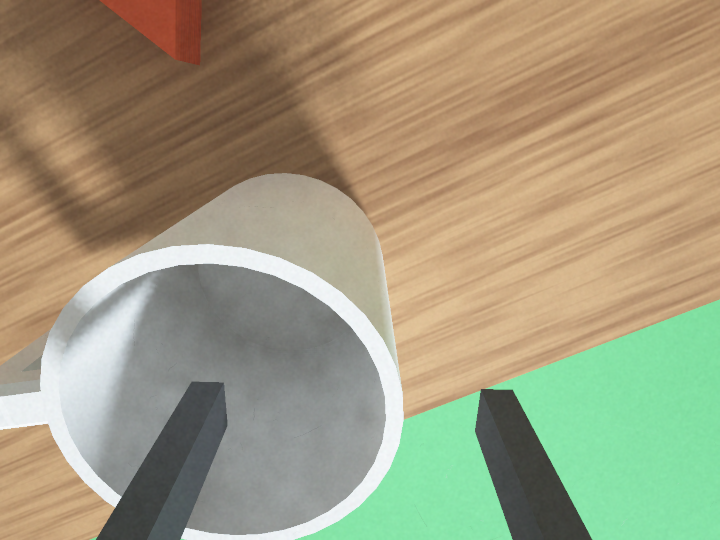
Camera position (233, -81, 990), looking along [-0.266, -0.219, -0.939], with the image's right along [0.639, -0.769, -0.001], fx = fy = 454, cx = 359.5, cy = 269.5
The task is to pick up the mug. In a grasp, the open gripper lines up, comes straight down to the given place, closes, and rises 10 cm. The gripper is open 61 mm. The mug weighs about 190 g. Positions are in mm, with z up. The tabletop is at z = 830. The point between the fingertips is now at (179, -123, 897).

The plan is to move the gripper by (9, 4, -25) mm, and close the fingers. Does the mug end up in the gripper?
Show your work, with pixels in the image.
Open fingertips: (258, 320) and (469, 325)
Their height above the table: 42 mm
Way in: clear.
The fingers overlap it by 43 mm from their tips.
Width at the pads: 3 mm
Once gripped, the pads press on it about 10° from head-on.
Weight: about 190 g
Center of mass: (249, 314), 40 mm horizontally from the middle of where it's gripped
The pads can hold that.
Answer: Yes
